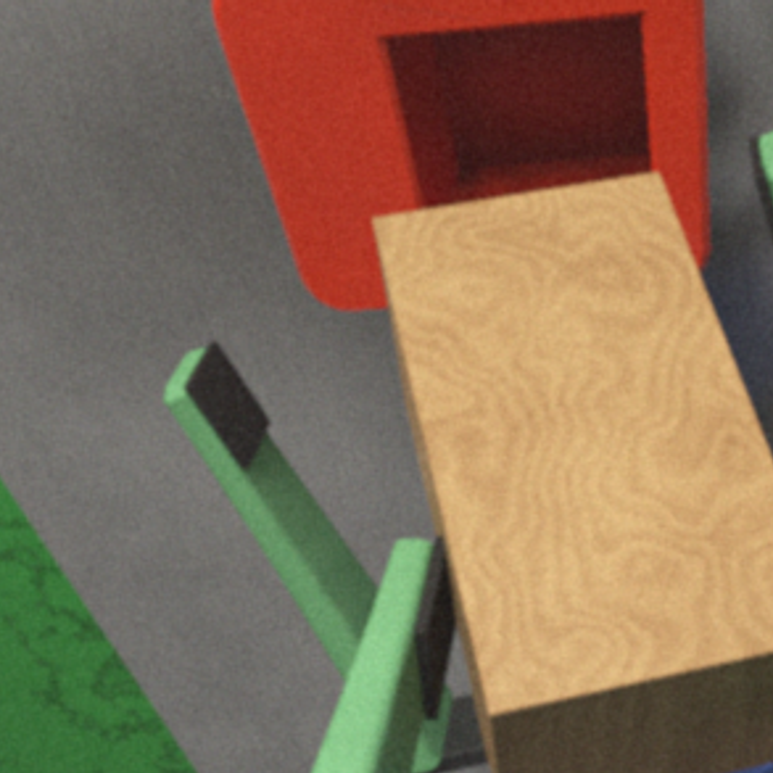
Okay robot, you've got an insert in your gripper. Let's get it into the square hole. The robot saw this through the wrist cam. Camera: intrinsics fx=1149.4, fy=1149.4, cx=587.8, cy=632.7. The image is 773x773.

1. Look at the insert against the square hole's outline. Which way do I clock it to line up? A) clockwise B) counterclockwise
B

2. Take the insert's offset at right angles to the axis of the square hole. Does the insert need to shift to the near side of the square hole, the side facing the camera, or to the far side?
near

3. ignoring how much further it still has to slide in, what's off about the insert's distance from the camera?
it's too far

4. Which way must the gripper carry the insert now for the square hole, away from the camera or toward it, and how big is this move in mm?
Toward the camera, 5 mm.

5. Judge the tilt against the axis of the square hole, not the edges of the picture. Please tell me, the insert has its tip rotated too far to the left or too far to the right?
Too far to the left.

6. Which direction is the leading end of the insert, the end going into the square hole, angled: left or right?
left

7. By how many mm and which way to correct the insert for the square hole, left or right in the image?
2 mm left

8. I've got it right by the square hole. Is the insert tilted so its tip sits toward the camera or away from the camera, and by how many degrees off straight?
Tip toward the camera, 11.0°
